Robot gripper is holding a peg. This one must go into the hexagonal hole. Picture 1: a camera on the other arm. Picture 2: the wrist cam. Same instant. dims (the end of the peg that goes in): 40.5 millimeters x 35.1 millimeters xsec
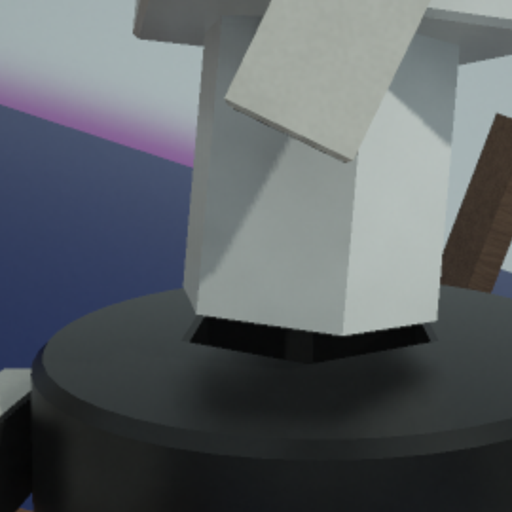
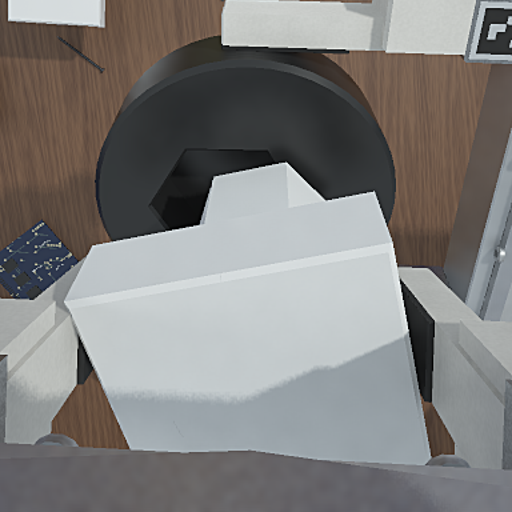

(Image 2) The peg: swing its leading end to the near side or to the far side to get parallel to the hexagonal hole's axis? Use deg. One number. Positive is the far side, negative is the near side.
-5

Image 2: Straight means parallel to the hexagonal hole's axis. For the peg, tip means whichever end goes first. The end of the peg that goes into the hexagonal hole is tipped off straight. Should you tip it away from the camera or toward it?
toward

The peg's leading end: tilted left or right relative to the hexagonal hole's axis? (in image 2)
right

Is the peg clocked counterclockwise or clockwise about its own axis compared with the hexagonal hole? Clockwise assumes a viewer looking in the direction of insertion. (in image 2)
counterclockwise

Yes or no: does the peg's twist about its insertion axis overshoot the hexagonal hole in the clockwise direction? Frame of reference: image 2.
No

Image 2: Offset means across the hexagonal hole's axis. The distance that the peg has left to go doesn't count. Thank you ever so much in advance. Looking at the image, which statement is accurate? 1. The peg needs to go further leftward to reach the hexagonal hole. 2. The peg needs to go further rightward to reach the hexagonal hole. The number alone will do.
1

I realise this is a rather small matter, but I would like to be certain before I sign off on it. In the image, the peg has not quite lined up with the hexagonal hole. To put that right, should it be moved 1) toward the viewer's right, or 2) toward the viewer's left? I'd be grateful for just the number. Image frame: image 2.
2

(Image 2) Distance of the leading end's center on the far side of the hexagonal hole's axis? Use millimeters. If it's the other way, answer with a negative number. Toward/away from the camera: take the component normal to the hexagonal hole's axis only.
1.0

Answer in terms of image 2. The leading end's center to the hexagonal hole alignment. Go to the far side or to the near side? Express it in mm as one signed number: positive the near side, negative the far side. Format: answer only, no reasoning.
1.0

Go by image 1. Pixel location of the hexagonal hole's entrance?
[310, 321]

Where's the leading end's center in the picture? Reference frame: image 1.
[304, 302]

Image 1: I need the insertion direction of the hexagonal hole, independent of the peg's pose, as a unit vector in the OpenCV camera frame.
[0.00, 1.00, 0.04]

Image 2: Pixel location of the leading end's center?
[264, 223]

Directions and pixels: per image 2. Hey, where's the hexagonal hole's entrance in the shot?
[226, 208]

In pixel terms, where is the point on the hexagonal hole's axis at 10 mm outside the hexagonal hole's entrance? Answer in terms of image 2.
[224, 229]

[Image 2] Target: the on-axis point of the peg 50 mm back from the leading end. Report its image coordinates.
[261, 363]

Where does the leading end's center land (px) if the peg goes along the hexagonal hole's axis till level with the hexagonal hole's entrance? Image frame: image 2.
[263, 210]

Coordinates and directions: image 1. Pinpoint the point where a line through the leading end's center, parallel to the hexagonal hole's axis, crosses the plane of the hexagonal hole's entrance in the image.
[304, 340]
